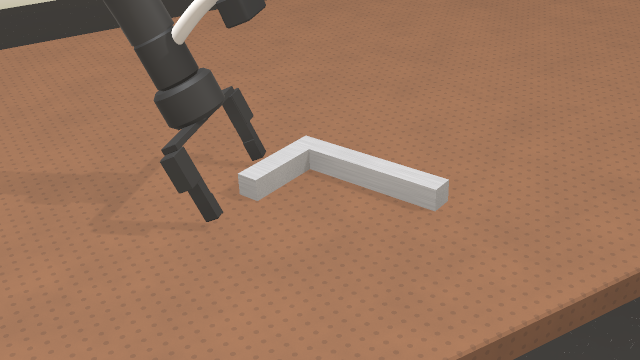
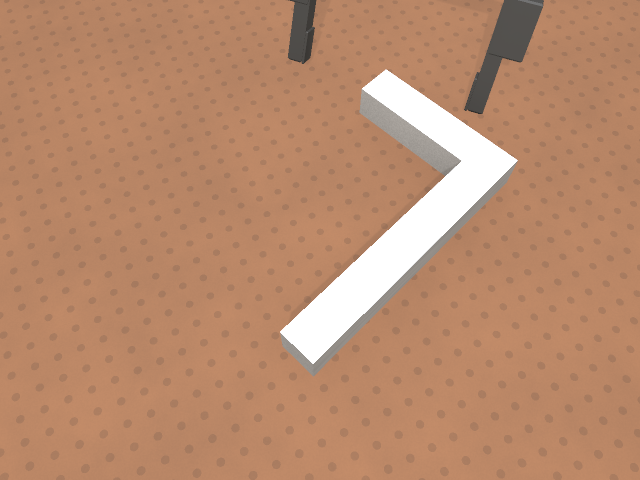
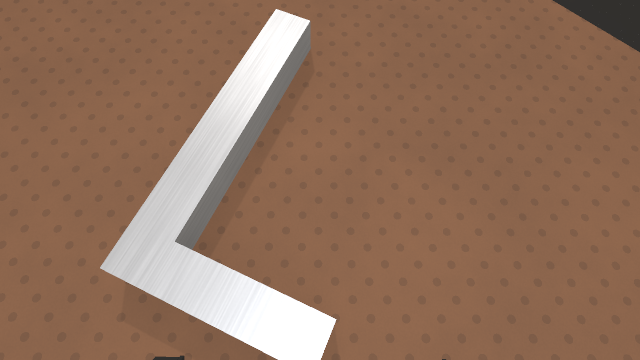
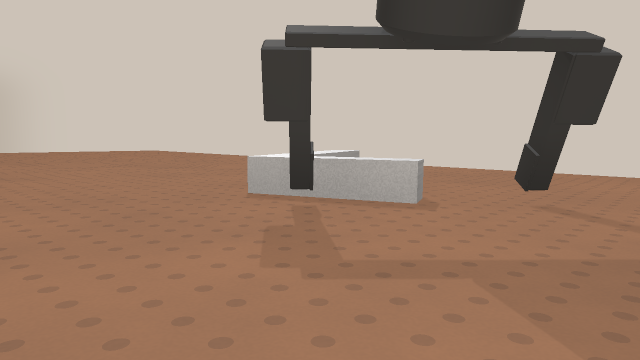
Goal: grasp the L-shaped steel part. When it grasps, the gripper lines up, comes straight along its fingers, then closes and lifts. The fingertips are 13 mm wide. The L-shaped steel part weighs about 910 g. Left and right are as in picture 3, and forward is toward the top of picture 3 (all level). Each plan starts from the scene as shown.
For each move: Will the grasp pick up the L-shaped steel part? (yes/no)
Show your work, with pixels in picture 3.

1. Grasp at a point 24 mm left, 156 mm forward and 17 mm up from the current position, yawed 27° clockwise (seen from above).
Open fingertips: (190, 12) and (359, 85)
Their height above the table: 26 mm
Way in: clear.
Between the pads: nothing. They close 2 mm short of it.
Answer: no

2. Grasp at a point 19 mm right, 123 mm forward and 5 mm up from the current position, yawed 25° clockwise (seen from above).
Open fingertips: (264, 76) and (445, 151)
Their height above the table: 15 mm
Way in: a finger hits the L-shaped steel part at (252, 81).
Answer: no
